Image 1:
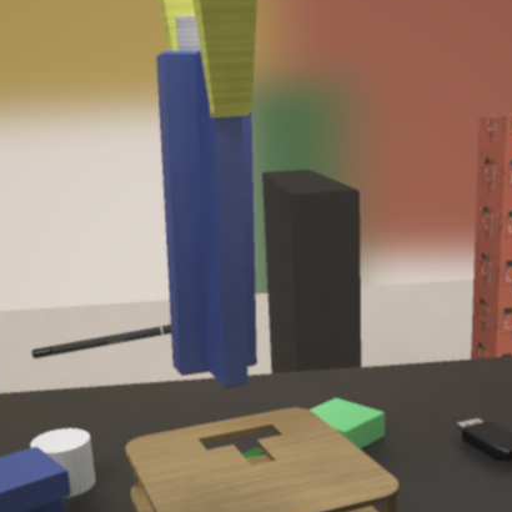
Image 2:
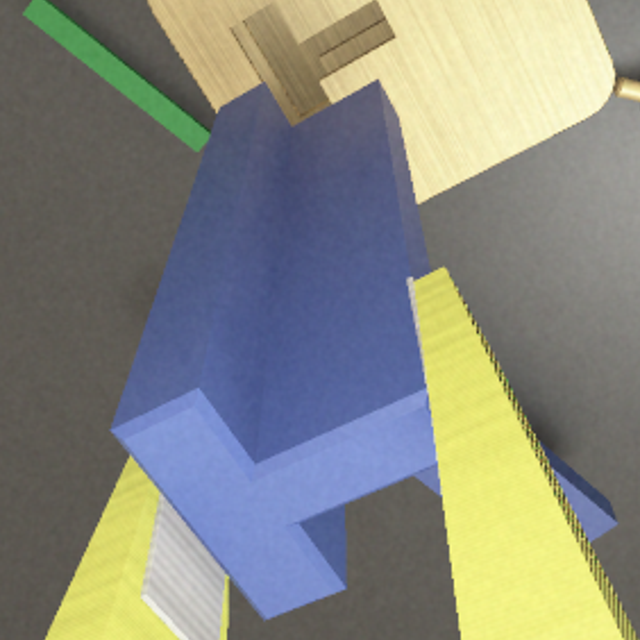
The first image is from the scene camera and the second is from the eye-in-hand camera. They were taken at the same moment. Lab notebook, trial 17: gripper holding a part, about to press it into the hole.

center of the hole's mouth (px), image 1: (248, 446)
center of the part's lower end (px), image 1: (223, 375)
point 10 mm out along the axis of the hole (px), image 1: (247, 424)
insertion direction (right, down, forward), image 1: [0.05, 0.96, 0.28]
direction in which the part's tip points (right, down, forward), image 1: [0.02, 0.96, 0.27]
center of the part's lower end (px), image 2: (322, 133)
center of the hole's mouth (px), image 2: (324, 53)
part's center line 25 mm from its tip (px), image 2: (321, 171)
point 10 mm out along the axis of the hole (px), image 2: (325, 65)
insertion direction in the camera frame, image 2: [0.04, -0.53, 0.85]
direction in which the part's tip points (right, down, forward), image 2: [0.05, -0.50, 0.86]
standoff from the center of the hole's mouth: 31.6 mm
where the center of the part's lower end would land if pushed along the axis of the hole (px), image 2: (321, 90)
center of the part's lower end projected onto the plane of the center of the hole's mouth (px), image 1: (227, 445)
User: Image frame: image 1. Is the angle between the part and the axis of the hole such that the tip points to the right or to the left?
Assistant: left
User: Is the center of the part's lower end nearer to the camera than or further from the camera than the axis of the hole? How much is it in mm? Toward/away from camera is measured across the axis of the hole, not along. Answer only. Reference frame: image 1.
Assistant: 2.7 mm further
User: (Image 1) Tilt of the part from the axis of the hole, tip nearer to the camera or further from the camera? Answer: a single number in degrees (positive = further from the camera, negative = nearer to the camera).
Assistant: -1
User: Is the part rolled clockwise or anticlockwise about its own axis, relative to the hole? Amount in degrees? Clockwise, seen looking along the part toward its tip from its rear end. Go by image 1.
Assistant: 0 degrees
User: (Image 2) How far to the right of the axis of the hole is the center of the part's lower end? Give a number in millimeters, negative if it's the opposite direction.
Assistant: -1.2
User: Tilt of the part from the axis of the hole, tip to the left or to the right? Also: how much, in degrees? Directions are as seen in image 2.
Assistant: 1 degree right
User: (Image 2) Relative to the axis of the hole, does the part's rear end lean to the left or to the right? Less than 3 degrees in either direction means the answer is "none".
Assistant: none
